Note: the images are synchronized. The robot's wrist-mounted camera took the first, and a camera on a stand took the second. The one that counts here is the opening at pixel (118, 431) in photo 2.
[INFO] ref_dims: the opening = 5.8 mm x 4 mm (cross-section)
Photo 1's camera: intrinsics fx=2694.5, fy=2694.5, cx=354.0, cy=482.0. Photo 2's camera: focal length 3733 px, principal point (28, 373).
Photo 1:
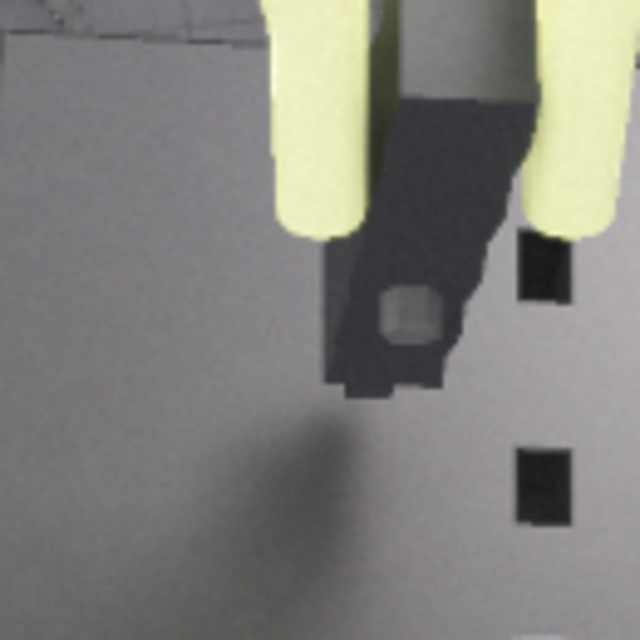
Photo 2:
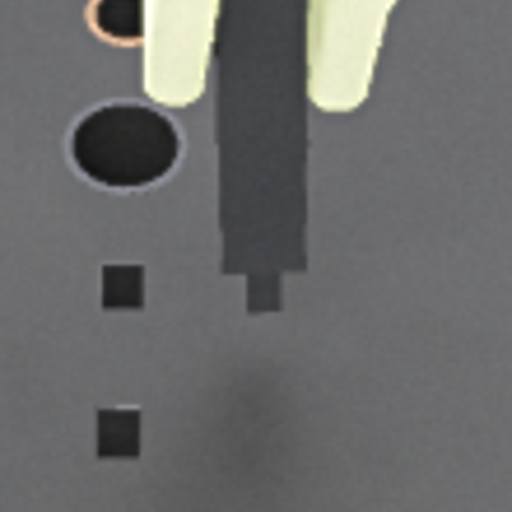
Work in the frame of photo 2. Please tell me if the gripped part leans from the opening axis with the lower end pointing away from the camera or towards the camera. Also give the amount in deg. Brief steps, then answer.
If it were straight, the gripped part would be seen about 37° from end-on
It's seen about 37° from end-on
Its top leans 37 - 37 = 0°
Answer: 0°
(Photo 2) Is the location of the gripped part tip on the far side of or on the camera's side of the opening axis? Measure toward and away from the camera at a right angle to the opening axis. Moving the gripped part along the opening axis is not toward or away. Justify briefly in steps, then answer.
Photo 2: lower end at (263, 292), opening at (118, 431)
Photo 1: lower end at (367, 367), opening at (545, 265)
Let g be the gap along the axis, d the offset away from photo 2's camera, and s the offset to the right in photo 2
s ≈ 13.9 mm
In photo 2 it looks 13.3 mm out along the axis: 0.57 g + 0.82 d - 0.03 s = 13.3
In photo 1 it looks -11.0 mm out along the axis: 0.42 g - 0.87 d - 0.27 s = -11.0
Solving: g = 7.1 mm, d = 11.8 mm
Answer: far side
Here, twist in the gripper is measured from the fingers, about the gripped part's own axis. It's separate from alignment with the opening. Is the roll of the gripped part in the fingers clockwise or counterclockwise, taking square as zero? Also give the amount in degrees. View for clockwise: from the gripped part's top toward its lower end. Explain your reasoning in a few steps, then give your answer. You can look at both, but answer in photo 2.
Across its lower end, its midline runs from (246, 293) to (280, 292)
Square in the fingers, that would run from (246, 293) to (280, 292)
So it's rolled about 0°
Answer: 0°
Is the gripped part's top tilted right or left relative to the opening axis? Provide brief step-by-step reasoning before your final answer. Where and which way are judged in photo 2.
Lower end at (263, 292)
30 mm back along its center line: (261, 93)
If it were straight, that would be at (271, 94)
The difference has a component of 10.5 px left
At about 11.08 px/mm, that's 10.5 / 11.08 = 0.9 mm
Its top leans asin(0.9 / 30) = 2° that way, so its lower end points right
Answer: left
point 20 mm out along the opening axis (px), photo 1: (584, 151)
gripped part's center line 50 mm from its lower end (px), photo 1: (463, 42)
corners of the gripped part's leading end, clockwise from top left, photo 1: (344, 333), (389, 335), (390, 401), (344, 399)
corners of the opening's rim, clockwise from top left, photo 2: (98, 407), (139, 407), (138, 457), (96, 456)
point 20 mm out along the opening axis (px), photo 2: (116, 308)
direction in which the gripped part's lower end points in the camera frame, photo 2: [0.06, 0.58, 0.81]
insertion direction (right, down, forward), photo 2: [0.03, 0.58, 0.81]
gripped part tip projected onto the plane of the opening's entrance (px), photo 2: (261, 335)
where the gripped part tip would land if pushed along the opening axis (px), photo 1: (360, 400)
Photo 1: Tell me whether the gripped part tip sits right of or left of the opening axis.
left
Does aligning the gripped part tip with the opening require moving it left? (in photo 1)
no
